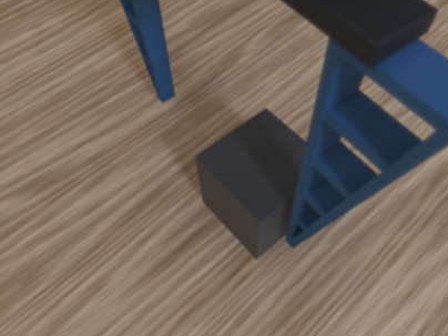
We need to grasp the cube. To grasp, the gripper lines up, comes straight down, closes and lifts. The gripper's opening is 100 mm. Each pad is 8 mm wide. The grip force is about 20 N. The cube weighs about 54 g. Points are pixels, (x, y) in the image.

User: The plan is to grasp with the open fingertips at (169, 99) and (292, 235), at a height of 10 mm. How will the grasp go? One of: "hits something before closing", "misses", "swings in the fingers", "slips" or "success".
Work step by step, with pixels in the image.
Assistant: Way in: clear.
The fingers overlap it by 30 mm from their tips.
Width at the pads: 39 mm
Once gripped, the pads press on it head-on.
Weight: about 54 g
Center of mass: (261, 185), 1 mm horizontally from the middle of where it's gripped
The pads can hold that.
Answer: success
